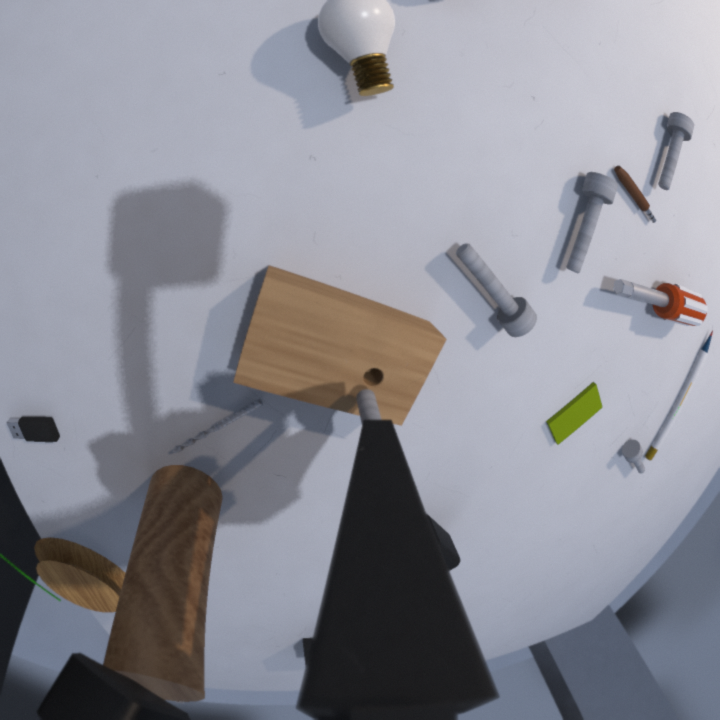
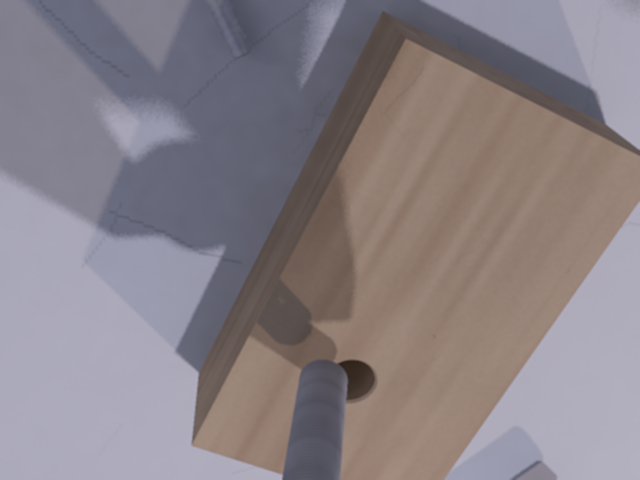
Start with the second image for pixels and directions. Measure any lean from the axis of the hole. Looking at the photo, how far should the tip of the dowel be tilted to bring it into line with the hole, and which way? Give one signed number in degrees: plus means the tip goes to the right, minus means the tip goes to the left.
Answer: -8°
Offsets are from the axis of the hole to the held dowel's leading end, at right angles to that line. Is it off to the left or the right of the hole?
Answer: left
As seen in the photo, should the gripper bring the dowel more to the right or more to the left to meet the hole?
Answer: It should bring it more to the right.
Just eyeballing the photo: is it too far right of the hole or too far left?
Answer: It's too far left.
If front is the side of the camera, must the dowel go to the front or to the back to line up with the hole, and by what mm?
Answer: To the back, 5.5 mm.
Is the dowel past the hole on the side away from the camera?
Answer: No
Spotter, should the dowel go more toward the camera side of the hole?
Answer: No
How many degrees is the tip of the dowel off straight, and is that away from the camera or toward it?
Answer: 3°, away from the camera
